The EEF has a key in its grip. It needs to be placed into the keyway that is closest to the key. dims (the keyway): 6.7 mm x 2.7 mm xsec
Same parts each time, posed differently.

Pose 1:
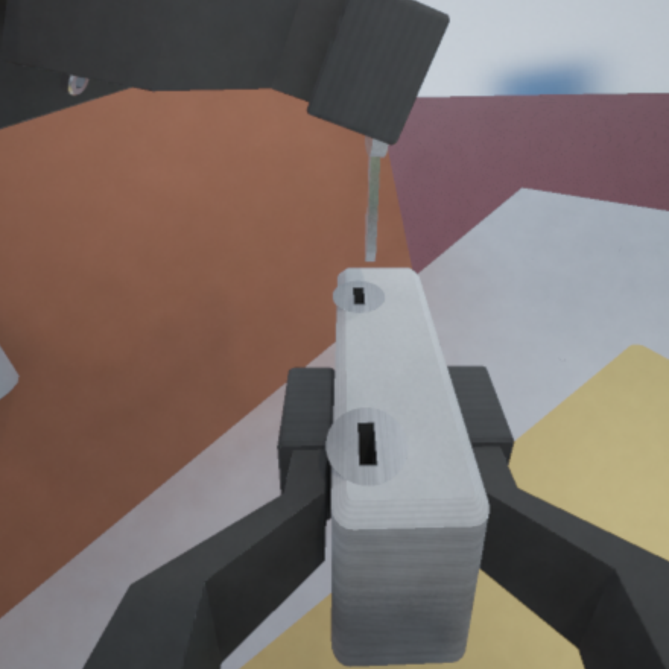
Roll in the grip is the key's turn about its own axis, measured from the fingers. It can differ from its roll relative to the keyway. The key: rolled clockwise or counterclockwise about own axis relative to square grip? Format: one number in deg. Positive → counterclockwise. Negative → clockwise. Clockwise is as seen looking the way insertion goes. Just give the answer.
1.2

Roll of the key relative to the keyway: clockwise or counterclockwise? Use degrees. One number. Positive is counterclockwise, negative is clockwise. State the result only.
1.3

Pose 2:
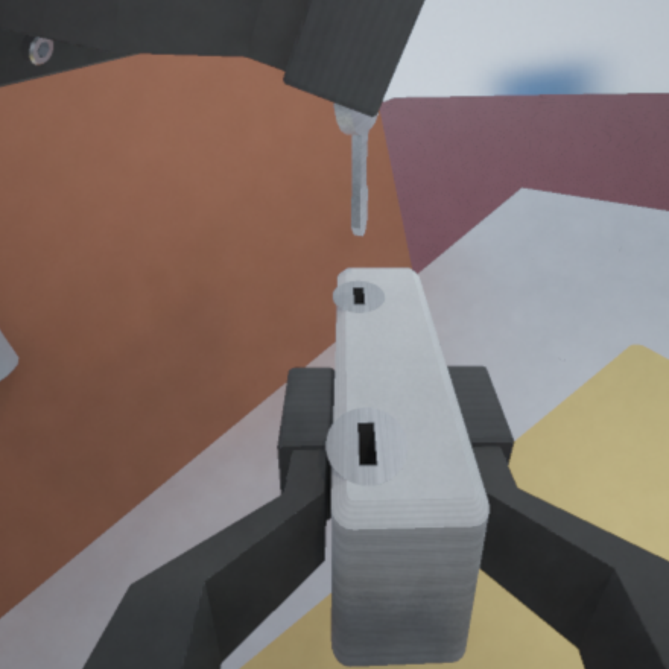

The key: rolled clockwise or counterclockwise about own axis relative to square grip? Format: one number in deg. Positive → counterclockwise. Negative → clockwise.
-18.7

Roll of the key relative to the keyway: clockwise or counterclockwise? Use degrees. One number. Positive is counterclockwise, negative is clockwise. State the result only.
-18.8

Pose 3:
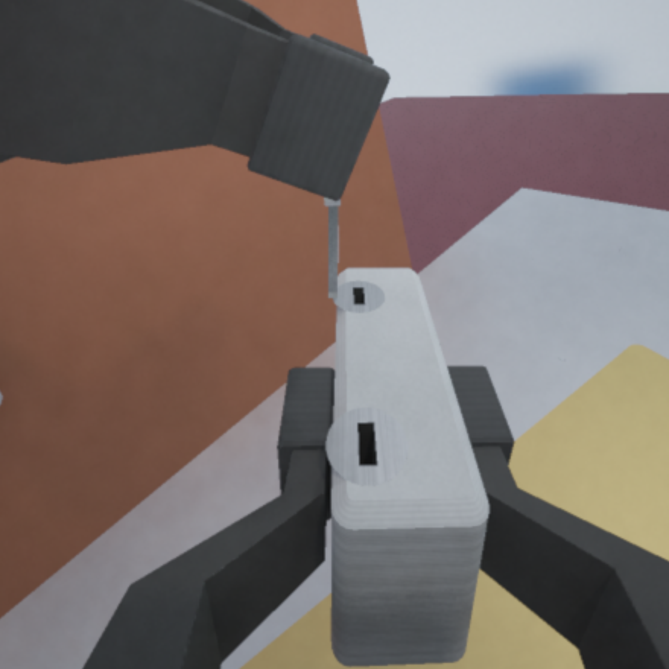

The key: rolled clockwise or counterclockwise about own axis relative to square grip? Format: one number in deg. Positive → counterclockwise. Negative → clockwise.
0.0

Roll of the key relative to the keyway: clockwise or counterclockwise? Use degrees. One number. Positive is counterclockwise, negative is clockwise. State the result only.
0.0

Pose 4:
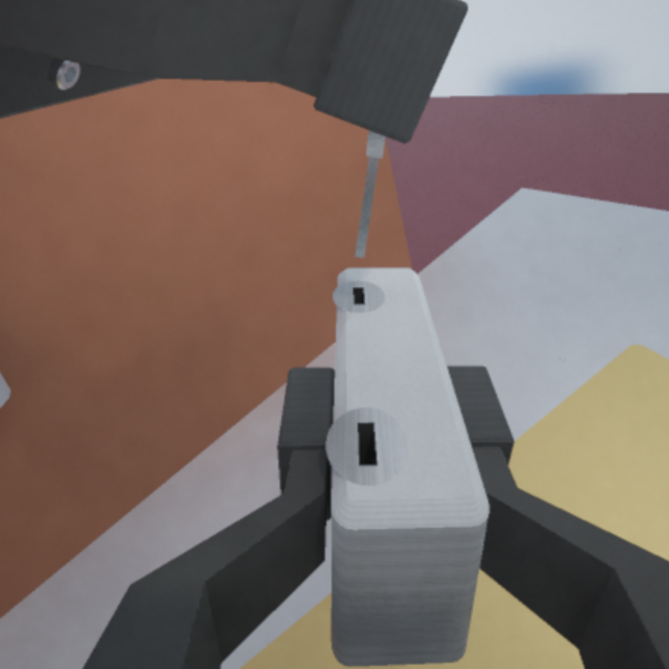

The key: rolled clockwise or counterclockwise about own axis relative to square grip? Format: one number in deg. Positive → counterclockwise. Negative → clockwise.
-6.6

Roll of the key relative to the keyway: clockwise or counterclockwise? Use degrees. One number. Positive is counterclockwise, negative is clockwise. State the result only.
-6.6

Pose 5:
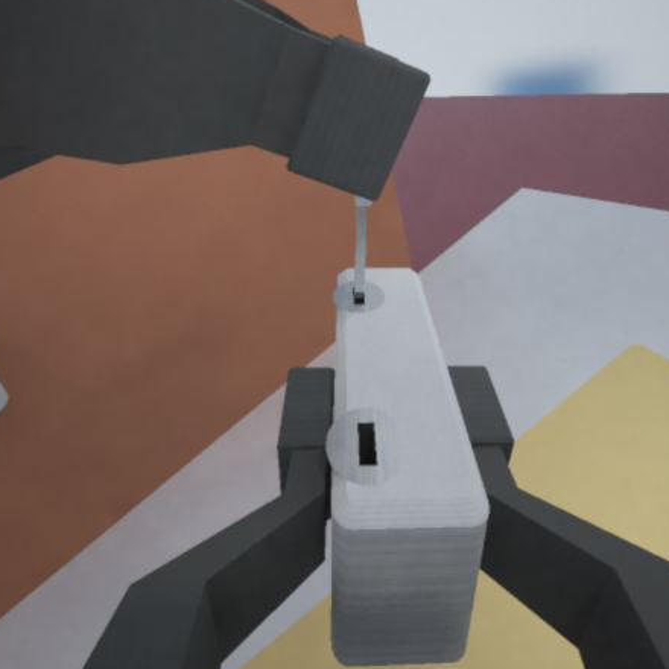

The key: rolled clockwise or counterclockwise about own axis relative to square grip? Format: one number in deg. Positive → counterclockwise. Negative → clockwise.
0.0

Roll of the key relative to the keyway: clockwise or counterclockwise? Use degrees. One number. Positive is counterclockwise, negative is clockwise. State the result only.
0.0
